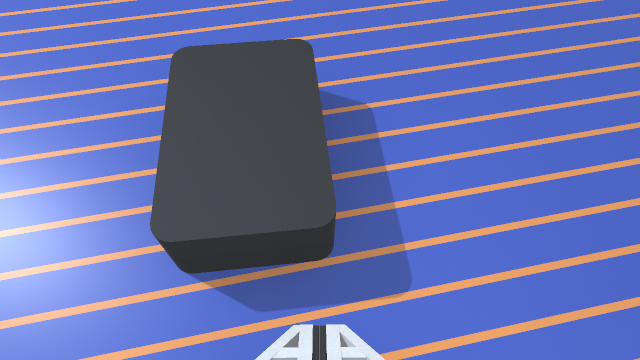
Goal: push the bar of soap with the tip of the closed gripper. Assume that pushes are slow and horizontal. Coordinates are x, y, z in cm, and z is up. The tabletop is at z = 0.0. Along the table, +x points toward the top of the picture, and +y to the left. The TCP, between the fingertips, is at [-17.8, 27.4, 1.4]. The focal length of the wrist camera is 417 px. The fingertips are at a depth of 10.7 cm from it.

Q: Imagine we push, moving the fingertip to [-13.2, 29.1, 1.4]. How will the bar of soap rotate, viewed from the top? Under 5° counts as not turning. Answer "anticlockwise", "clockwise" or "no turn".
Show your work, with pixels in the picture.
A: The push goes from [319, 349] to [265, 195].
In the picture, it goes mostly up.
The center of mass is at [248, 145].
The push's line passes through the center of mass.
Pushing up, through the center of mass, slides it with almost no turn.
Answer: no turn

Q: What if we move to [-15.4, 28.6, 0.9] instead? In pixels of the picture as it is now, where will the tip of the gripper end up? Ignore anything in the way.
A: [279, 268]
